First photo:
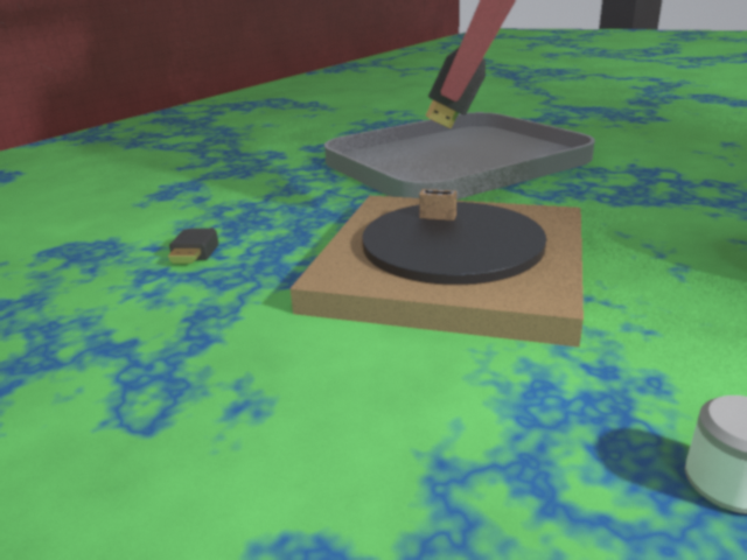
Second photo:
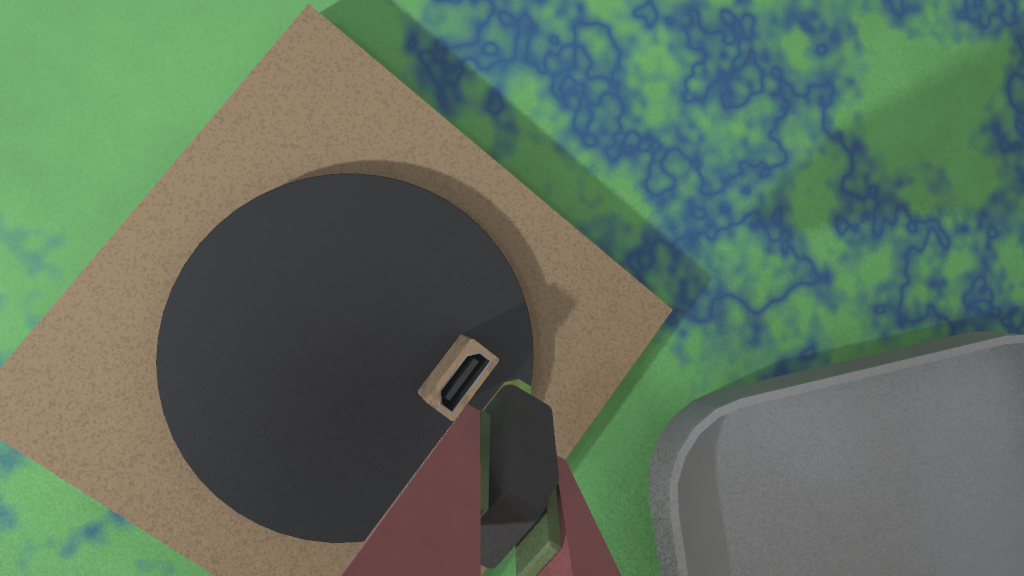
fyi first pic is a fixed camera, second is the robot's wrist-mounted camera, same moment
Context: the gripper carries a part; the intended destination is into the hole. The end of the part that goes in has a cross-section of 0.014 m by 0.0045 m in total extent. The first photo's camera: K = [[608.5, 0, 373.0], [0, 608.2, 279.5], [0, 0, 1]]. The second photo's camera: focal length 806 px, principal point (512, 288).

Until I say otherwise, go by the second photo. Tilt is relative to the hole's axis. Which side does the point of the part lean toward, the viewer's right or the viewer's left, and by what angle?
The viewer's right, 12.7°

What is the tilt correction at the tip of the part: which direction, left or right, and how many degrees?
Left, 12.7°

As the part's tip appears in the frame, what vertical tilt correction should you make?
Tip tilted down

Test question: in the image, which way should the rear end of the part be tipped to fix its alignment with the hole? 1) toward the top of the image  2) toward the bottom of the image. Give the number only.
1

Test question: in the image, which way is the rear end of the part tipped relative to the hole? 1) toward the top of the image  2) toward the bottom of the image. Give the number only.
2

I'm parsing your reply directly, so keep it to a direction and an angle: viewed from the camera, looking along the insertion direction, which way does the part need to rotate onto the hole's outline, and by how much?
clockwise 6.5°
